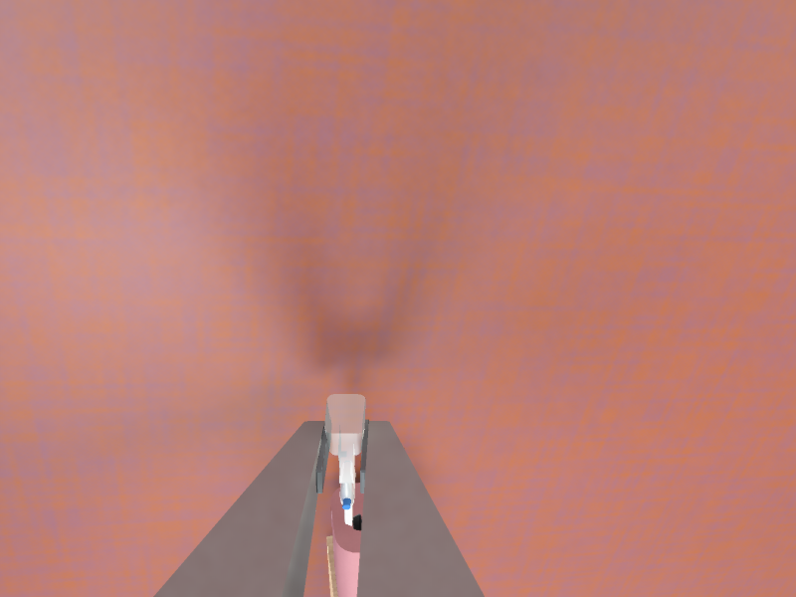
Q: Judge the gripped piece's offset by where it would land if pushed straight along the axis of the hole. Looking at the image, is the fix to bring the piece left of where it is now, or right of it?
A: The fix is to bring it right.
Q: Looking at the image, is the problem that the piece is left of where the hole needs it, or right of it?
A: It's left of it.
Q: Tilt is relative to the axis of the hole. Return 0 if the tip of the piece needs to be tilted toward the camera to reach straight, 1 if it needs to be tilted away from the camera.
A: 0
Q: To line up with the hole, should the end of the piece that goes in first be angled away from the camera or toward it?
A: toward
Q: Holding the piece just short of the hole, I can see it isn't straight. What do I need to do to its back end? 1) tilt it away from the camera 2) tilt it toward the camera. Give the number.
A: 1
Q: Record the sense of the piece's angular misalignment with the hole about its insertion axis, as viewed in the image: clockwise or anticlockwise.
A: clockwise
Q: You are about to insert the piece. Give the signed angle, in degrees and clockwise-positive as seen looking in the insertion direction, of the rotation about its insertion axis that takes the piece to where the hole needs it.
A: -10°
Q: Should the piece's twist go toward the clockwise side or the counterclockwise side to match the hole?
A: counterclockwise
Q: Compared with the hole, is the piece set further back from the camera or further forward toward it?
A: Further forward
